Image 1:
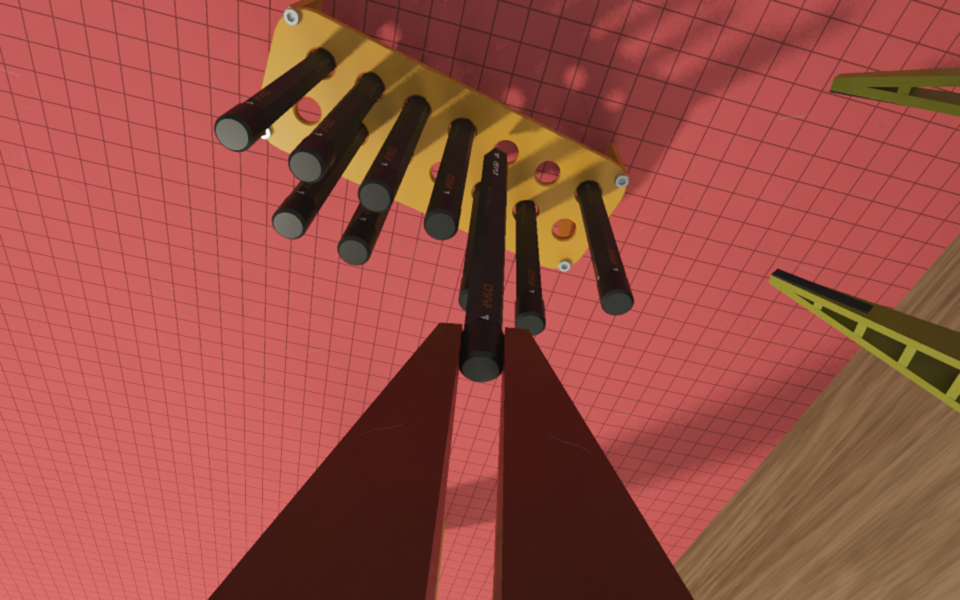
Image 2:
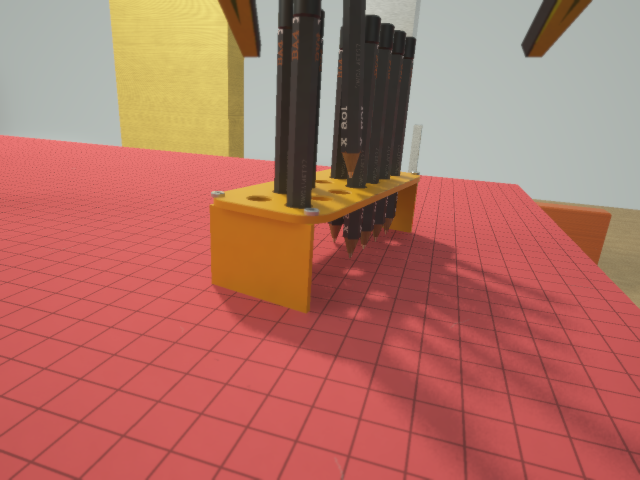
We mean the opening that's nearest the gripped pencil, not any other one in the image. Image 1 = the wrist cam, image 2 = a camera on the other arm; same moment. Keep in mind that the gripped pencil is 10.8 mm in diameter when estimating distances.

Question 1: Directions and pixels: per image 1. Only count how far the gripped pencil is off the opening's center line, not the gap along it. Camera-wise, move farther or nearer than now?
Farther
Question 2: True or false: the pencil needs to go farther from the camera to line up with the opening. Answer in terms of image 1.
True
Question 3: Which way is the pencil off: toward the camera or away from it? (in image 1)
Toward the camera, 5 mm.
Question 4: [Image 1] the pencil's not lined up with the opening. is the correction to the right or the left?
to the right
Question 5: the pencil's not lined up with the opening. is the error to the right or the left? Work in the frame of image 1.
to the left
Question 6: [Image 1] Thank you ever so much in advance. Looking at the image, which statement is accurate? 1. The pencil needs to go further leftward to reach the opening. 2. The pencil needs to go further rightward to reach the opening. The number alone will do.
2
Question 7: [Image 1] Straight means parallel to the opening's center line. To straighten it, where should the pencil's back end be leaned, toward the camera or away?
It should be leaned toward the camera.
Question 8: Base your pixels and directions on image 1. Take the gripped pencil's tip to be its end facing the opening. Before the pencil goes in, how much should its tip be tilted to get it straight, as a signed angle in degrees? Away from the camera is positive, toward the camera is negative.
+3°
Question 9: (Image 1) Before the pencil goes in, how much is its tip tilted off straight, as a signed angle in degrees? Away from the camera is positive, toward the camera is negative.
-3°
